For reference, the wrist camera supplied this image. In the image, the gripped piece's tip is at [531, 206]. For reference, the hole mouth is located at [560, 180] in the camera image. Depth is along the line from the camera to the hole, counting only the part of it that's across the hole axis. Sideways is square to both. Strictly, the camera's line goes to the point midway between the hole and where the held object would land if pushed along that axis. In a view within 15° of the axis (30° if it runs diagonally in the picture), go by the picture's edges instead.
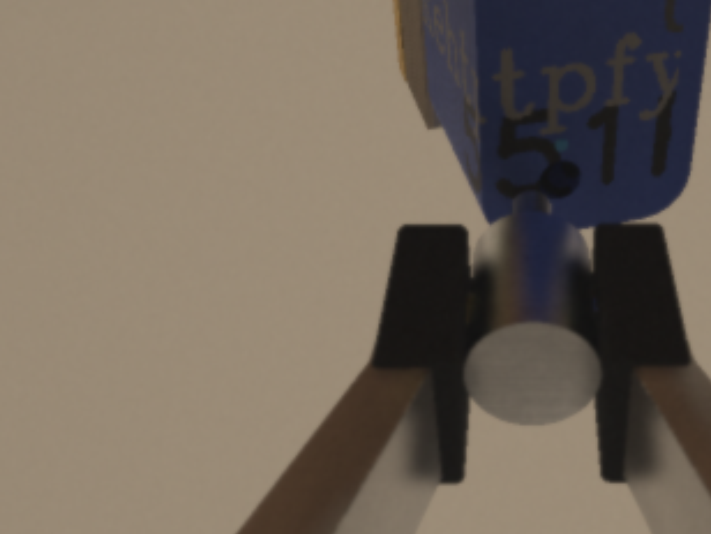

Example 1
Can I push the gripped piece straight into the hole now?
Not yet. Tilt the gripped piece's back end 13.9° right and 9.5° away from the camera, pivoting on its leading end. Shift the gripped piece 5.8 mm right and 0.9 mm toward the camera. Then push it straight in.
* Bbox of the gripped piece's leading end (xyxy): [512, 189, 550, 222]
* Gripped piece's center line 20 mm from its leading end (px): [531, 283]
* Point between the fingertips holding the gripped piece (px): [531, 285]
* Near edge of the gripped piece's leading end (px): [523, 191]
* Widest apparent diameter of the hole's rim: 44 px
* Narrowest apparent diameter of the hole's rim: 36 px
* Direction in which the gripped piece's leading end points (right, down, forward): [-0.02, -0.62, 0.79]
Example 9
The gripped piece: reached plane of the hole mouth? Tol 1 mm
Yes
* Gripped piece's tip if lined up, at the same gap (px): [561, 183]
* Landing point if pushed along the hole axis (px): [529, 203]
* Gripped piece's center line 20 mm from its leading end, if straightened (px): [573, 284]
